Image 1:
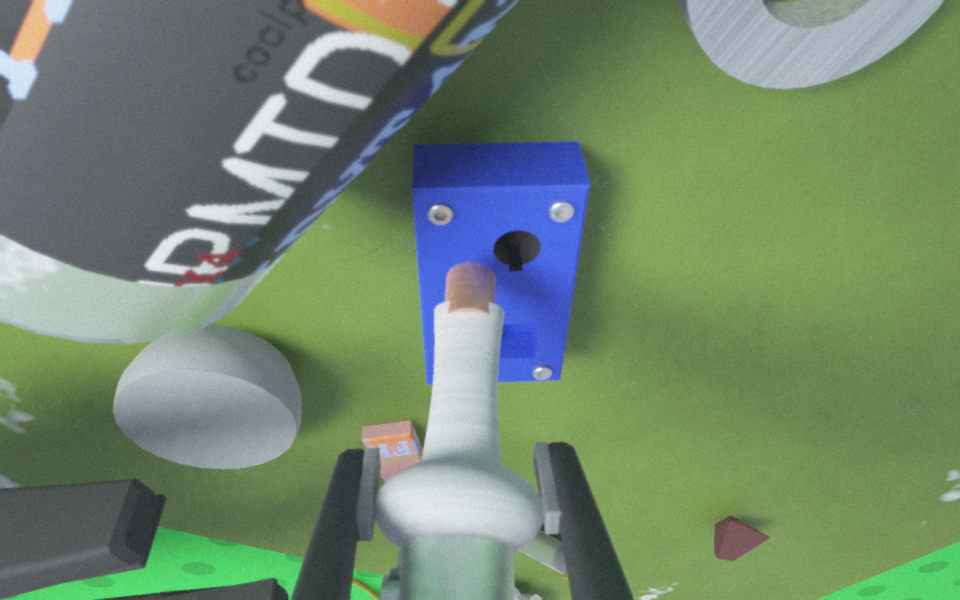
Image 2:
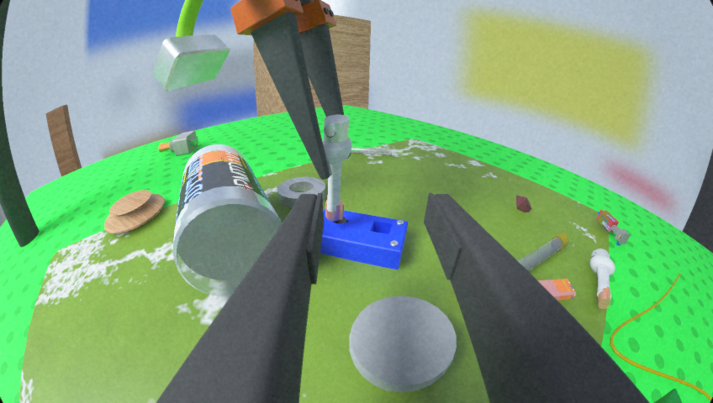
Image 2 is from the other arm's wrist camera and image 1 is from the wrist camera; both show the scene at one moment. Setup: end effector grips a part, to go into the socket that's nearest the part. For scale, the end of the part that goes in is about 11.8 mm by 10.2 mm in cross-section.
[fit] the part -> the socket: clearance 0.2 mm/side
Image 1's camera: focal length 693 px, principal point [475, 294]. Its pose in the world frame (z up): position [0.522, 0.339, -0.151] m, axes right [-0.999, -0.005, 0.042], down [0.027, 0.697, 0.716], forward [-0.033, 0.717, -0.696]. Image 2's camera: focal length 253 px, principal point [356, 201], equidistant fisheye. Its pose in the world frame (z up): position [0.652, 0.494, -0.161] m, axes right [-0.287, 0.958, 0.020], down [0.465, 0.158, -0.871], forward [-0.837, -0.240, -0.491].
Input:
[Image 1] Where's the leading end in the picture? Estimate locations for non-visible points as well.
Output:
[471, 277]
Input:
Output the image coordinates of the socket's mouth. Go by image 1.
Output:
[517, 248]
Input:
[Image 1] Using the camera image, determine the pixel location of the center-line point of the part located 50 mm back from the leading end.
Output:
[458, 509]
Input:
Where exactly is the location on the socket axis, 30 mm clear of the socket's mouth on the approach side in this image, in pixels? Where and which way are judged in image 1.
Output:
[530, 355]
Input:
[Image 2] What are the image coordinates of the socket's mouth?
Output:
[339, 219]
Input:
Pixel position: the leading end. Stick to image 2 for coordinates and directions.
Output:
[333, 216]
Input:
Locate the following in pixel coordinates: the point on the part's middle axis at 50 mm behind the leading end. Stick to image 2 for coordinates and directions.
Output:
[335, 148]
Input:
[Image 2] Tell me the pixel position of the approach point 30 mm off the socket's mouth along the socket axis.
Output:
[338, 182]
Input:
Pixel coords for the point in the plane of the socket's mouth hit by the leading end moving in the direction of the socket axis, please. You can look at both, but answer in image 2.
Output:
[333, 227]
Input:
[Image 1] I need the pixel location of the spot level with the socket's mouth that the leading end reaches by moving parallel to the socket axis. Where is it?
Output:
[469, 248]
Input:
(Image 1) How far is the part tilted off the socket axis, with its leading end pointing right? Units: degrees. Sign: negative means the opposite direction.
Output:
4.8
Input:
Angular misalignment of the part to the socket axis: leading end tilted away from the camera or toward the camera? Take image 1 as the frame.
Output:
toward
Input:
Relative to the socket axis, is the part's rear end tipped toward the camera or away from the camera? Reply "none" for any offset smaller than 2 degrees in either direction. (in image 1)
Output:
away
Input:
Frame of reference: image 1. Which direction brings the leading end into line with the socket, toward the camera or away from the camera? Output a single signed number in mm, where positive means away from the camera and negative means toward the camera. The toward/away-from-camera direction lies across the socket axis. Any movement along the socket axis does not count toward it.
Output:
1.2
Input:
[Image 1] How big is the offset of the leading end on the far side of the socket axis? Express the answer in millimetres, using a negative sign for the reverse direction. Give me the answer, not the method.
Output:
-1.2
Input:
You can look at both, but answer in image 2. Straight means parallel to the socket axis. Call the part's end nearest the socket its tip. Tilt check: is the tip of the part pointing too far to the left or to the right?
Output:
left
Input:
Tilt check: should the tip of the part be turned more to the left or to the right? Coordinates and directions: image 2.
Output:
right
